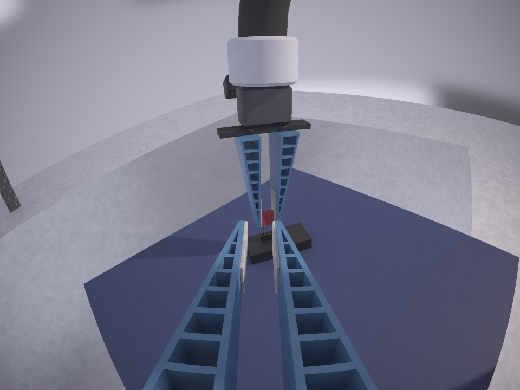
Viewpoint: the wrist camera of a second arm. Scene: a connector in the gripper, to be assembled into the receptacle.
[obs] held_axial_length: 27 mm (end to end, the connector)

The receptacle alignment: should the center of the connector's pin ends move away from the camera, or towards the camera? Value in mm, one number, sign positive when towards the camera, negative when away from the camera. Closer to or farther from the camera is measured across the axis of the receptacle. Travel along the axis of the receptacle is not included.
-1.0
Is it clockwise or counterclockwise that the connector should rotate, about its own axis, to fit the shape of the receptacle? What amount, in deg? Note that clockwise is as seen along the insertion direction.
Can't tell exactly from this view: somewhere between 7° clockwise and 32° counterclockwise. I'd look again from closer, or from another side.
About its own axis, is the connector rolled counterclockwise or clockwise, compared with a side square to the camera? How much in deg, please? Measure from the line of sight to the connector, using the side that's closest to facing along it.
Unclear from this view: probably between 1° counterclockwise and 40° counterclockwise. A closer look or another angle would help.
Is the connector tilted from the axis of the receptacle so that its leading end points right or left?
left
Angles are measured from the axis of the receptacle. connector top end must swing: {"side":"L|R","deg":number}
{"side":"L","deg":5}
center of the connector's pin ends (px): (266, 230)
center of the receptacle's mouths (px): (267, 233)
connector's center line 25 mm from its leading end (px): (266, 213)
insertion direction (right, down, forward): [0.12, 0.85, 0.52]
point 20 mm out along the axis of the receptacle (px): (265, 220)
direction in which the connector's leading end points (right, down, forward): [0.03, 0.86, 0.50]
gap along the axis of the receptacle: 5.8 mm
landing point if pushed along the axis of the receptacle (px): (267, 233)
